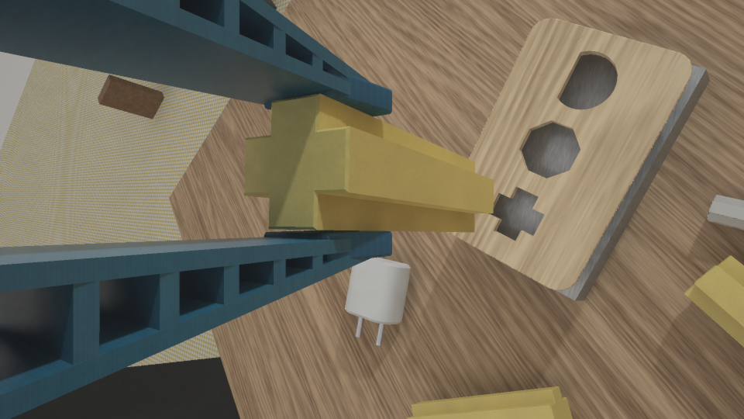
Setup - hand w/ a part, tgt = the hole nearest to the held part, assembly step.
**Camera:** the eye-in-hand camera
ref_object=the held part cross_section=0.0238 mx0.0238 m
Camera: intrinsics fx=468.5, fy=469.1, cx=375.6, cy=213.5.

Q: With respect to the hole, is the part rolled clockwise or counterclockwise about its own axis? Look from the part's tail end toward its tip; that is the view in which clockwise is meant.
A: counterclockwise
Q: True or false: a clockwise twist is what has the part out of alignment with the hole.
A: False
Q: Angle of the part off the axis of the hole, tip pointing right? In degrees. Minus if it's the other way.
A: 0
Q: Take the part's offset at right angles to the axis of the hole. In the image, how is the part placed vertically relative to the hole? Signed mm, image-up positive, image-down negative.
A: +3 mm
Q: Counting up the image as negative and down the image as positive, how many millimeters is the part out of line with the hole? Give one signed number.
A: -3 mm
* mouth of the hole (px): (515,214)
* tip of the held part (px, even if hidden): (459,197)
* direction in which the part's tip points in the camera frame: [0.49, 0.04, 0.87]
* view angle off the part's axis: 20°
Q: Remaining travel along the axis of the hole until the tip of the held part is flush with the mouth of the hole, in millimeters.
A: Hard to tell from nearly end-on: probably 60 to 85 mm. A side view would settle it.
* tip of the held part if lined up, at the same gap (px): (462,206)
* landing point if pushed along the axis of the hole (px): (513,207)
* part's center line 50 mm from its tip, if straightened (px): (393,184)
